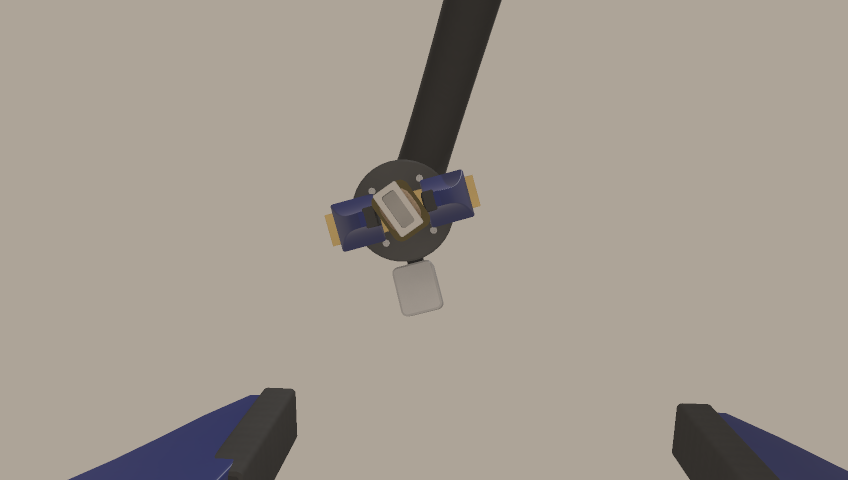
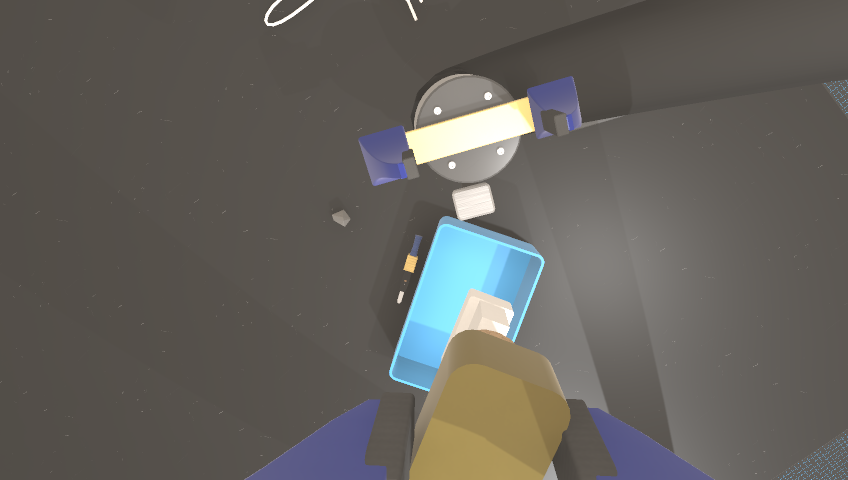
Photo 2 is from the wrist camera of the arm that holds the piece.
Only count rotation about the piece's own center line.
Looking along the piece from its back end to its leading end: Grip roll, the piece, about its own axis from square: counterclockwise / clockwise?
clockwise
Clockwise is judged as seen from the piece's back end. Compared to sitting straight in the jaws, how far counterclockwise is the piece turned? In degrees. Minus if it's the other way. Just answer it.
-20
